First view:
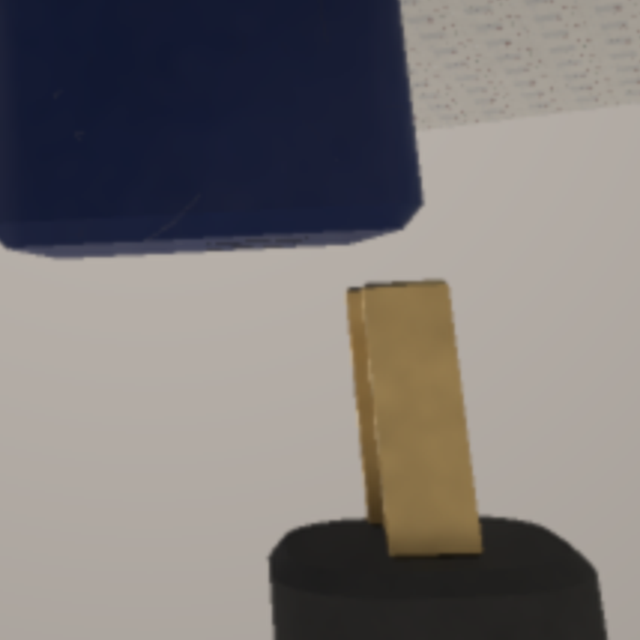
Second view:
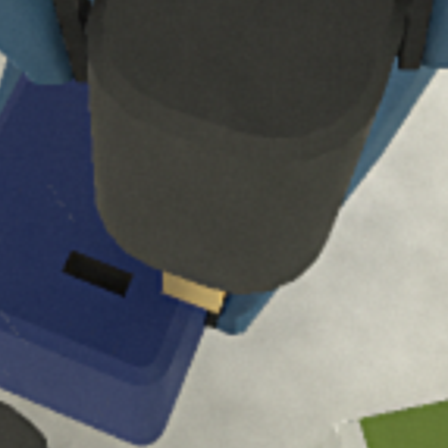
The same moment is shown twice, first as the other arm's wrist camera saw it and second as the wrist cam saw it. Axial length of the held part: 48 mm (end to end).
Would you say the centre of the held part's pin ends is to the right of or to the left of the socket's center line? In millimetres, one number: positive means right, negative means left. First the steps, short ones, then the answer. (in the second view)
Leading end at [212, 244], socket at [120, 223]
Gap along the axis ≈ 3.6 mm
Pushed straight in, it lands at [210, 256]
Its miss has a component of 91.4 px right
Scale that way ≈ 8.88 px/mm
Offset = 91.4 / 8.88 = 10.3 mm
Answer: 10.3
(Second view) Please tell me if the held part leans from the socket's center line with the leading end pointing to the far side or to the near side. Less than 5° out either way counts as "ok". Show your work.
If it were straight, the held part would be seen about 21° from end-on
It's seen about 22° from end-on
Its back end leans 22 - 21 = 1° to the far side, so its leading end points to the near side
Answer: ok
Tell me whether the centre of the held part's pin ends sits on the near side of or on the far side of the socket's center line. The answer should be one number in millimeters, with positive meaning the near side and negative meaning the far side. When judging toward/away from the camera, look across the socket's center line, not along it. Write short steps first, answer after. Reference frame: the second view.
The second view: leading end at [212, 244], socket at [120, 223]
The first view: leading end at [392, 283], socket at [253, 244]
Let g be the gap along the axis, d the offset away from the second view's camera, and s the offset to the right in the second view
s ≈ 10.3 mm
In the second view it looks -2.9 mm out along the axis: 0.36 g + 0.93 d - 0.1 s = -2.9
In the first view it looks 3.6 mm out along the axis: 1.0 g - 0.03 d - 0.01 s = 3.6
Solving: g = 3.6 mm, d = -3.4 mm
Answer: 3.4
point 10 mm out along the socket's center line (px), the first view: [262, 376]
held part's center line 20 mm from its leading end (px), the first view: [423, 566]
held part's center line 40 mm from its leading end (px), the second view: [242, 57]
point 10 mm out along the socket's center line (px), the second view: [119, 188]
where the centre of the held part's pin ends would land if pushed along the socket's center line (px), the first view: [387, 237]
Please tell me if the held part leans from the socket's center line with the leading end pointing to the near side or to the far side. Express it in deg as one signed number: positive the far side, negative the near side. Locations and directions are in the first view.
1
